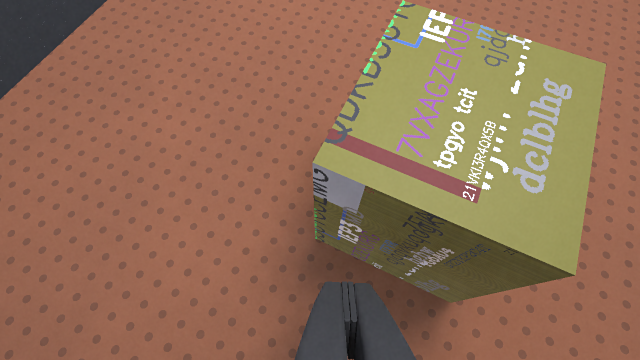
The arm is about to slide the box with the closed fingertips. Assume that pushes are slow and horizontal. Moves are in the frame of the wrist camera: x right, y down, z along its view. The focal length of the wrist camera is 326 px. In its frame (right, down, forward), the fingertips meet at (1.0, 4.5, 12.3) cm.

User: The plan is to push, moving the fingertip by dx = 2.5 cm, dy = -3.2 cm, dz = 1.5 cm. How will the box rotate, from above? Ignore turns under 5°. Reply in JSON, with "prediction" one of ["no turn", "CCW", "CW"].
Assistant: {"prediction": "no turn"}

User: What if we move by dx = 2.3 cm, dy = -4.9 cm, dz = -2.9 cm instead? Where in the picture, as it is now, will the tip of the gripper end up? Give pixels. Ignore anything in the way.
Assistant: (431, 166)

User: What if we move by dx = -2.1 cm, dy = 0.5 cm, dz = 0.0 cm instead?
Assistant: (289, 312)
